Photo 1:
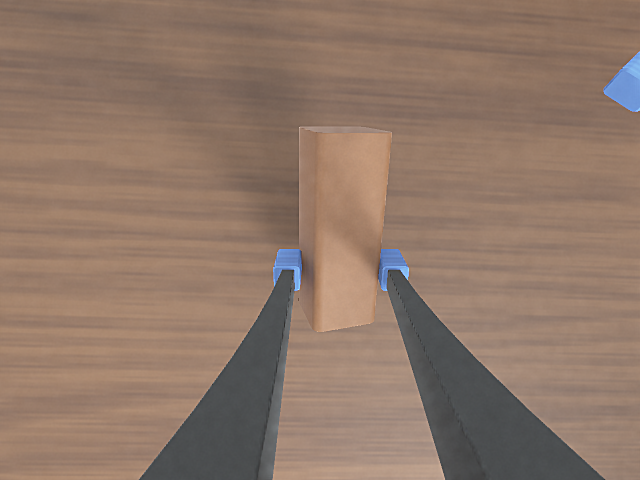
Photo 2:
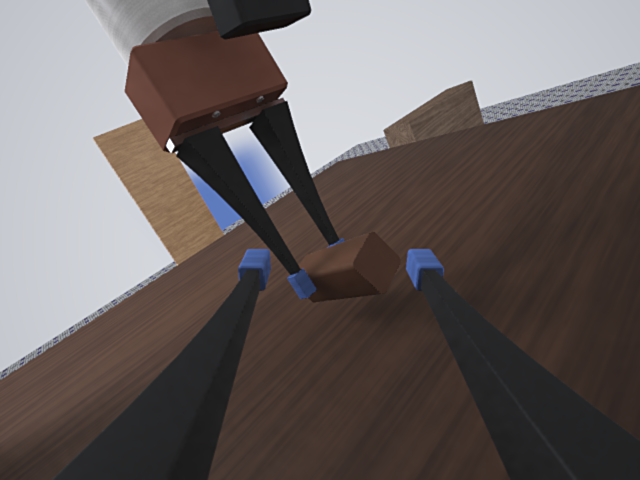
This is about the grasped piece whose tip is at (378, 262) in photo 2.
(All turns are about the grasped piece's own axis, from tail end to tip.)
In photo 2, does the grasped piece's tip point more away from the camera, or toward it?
toward

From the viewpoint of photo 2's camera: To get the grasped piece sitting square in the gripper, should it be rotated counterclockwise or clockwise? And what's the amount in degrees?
clockwise, 18 deg

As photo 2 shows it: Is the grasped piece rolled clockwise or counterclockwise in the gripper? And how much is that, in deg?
counterclockwise, 18 deg
